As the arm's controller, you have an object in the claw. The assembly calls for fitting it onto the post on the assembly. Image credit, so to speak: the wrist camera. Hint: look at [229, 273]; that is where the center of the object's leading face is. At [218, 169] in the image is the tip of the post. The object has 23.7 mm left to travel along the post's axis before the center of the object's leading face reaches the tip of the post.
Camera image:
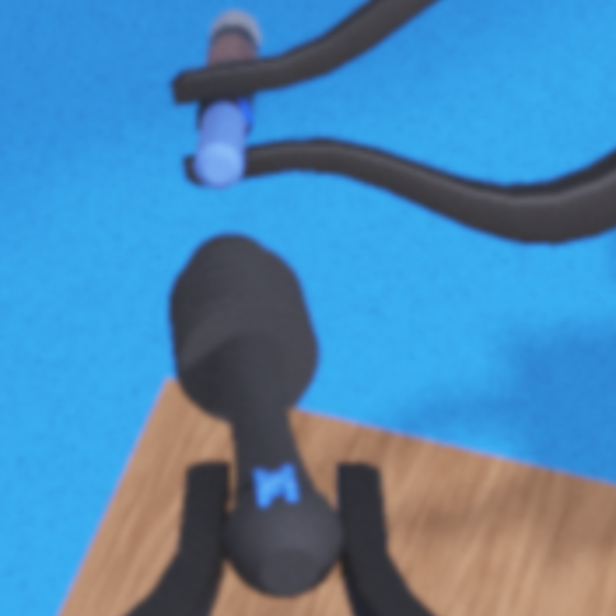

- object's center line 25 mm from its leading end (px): [246, 354]
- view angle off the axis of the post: 20.1°
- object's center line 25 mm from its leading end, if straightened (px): [222, 354]
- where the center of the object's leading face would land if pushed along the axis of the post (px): [235, 211]
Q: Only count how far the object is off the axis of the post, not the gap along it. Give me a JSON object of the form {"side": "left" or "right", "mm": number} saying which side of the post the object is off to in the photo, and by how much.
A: {"side": "right", "mm": 3.3}
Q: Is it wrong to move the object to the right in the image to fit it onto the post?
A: Yes
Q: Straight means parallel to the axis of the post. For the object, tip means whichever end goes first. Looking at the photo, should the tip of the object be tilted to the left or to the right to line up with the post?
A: To the right.
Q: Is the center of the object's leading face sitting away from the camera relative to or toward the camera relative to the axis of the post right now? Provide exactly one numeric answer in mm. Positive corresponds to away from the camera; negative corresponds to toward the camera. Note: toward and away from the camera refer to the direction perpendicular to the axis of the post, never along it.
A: 6.3
